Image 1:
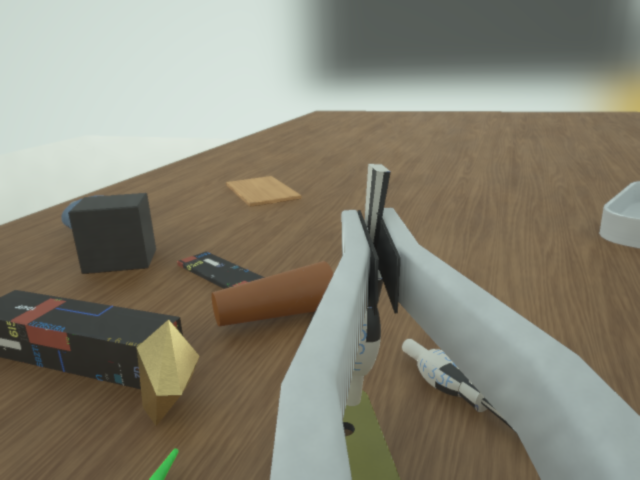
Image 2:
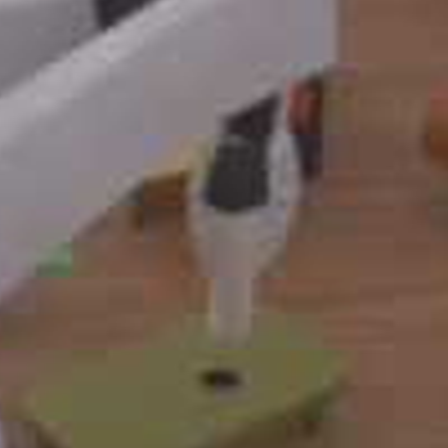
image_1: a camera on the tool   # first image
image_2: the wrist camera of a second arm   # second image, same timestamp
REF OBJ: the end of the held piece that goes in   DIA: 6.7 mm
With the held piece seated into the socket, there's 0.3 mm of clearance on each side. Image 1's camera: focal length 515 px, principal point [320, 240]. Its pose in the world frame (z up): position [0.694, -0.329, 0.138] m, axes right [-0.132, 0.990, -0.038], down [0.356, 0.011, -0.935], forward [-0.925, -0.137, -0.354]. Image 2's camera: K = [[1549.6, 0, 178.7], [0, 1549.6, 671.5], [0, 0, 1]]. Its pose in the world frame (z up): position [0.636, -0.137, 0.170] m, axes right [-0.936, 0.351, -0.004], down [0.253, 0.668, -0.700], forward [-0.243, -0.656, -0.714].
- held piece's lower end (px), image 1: [350, 400]
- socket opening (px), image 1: [344, 428]
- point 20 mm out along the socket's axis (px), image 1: [343, 380]
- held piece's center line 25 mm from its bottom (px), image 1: [358, 335]
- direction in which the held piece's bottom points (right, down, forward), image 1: [-0.08, 0.94, 0.34]
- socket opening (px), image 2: [219, 380]
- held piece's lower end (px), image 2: [227, 327]
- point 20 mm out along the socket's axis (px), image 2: [221, 279]
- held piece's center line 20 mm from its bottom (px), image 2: [239, 225]
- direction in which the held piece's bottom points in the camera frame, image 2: [-0.07, 0.62, 0.78]
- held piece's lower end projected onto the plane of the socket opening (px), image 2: [226, 387]
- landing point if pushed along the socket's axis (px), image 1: [351, 428]

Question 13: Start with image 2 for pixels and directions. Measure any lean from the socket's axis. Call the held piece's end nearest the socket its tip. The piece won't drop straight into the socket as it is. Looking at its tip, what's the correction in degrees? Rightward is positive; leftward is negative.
+4°

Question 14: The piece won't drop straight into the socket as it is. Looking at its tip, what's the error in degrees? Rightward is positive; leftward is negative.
-4°

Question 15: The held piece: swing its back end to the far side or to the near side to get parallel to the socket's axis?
far side

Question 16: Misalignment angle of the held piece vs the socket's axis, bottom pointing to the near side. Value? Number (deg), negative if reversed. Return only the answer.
-6

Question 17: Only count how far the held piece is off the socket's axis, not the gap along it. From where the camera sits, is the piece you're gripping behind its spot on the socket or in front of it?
In front

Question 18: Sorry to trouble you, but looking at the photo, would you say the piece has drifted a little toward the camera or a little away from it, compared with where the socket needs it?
toward

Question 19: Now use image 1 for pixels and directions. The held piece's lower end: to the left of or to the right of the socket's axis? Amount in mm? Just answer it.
2.4 mm right

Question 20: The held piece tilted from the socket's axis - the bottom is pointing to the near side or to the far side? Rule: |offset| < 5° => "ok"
ok

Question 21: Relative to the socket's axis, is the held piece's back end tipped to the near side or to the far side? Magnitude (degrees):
1° to the far side
